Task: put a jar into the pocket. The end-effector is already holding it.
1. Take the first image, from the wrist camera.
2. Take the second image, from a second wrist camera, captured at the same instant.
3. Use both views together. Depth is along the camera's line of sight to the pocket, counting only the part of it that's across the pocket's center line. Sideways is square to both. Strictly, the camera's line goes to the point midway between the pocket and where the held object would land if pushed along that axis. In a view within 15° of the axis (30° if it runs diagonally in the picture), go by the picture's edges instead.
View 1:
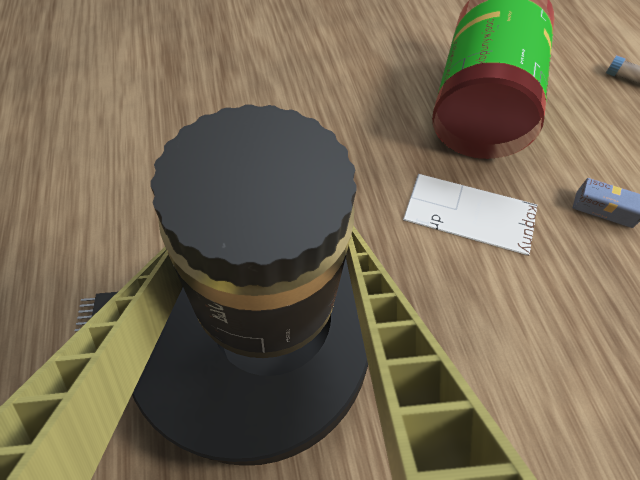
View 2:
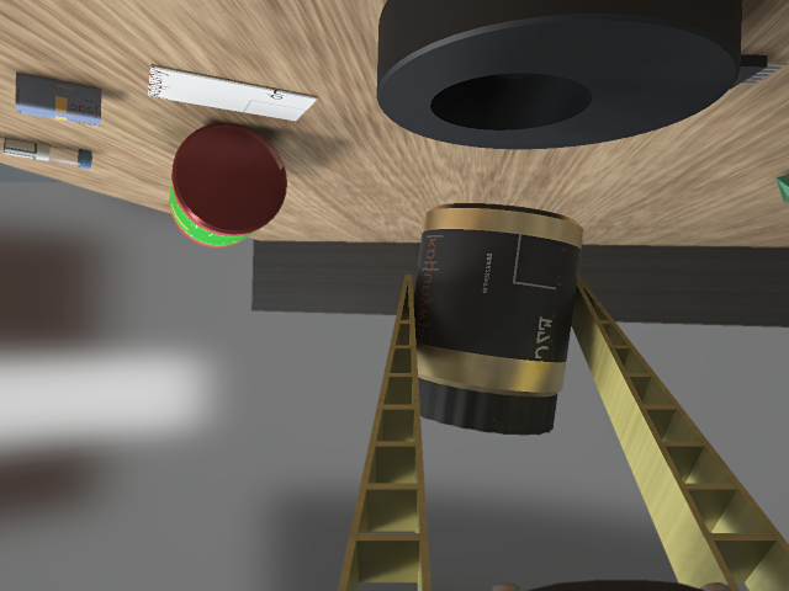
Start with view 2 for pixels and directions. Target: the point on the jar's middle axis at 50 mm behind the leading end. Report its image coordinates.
(484, 358)
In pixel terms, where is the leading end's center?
(502, 218)
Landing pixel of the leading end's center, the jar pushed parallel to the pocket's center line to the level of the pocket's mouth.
(505, 99)
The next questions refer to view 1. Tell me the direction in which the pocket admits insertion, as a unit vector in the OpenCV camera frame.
[0.04, 0.50, 0.87]
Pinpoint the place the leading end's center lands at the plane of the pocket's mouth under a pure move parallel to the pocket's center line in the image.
(277, 326)
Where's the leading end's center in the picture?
(265, 290)
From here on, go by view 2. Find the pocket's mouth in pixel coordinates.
(508, 105)
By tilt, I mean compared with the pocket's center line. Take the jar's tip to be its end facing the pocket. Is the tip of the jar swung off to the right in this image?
Yes.
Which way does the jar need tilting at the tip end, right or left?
Left
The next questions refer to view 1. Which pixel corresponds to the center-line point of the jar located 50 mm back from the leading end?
(259, 219)
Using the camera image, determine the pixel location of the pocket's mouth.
(272, 315)
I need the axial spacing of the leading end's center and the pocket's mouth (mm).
42.0 mm
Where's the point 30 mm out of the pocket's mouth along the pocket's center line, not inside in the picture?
(263, 290)
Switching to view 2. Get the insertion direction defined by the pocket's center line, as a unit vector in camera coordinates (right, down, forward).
[0.03, -1.00, 0.00]
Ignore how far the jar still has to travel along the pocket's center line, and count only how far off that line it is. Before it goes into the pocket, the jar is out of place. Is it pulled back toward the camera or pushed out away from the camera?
Pulled back
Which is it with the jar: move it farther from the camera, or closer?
Move it farther from the camera, 6.0 mm.
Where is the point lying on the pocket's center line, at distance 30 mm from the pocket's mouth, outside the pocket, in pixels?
(506, 188)
